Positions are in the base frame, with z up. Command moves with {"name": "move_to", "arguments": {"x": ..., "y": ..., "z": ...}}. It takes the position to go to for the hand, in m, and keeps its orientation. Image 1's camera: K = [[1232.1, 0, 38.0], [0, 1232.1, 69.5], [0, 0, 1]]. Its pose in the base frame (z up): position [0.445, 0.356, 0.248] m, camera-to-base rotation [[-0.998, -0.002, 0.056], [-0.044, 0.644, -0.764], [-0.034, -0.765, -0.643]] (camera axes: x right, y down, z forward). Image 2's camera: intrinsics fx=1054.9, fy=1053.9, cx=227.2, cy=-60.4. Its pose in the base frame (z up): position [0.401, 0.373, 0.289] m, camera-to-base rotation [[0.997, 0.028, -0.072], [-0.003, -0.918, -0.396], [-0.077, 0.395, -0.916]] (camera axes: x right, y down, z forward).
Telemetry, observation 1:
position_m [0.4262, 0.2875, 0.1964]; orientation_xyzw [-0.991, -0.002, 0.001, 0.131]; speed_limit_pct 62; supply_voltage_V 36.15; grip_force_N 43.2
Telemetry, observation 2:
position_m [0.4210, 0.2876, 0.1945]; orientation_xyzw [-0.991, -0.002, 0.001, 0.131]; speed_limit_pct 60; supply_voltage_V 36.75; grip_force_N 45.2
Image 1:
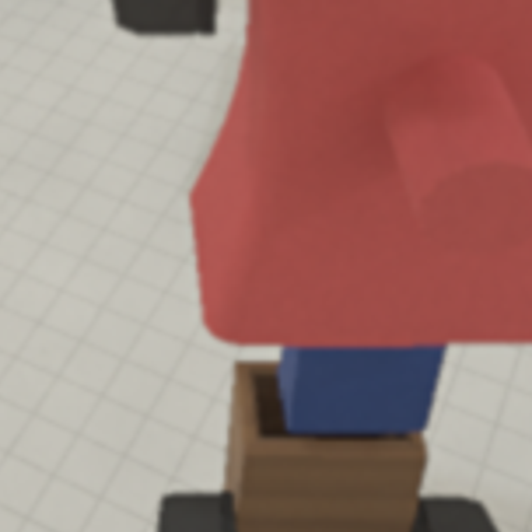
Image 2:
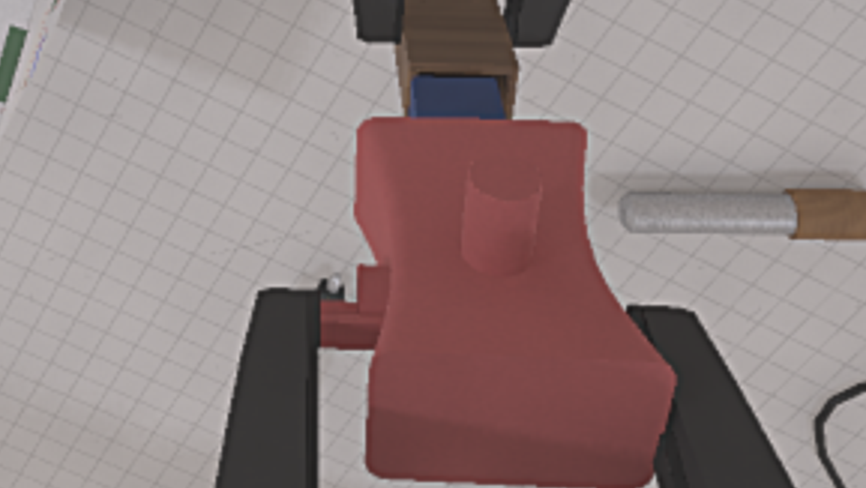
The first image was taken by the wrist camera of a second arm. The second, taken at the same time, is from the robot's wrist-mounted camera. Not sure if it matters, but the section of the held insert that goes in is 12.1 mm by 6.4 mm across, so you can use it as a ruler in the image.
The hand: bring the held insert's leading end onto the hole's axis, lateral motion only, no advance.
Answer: {"name": "move_to", "arguments": {"x": 0.4227, "y": 0.2866, "z": 0.1945}}
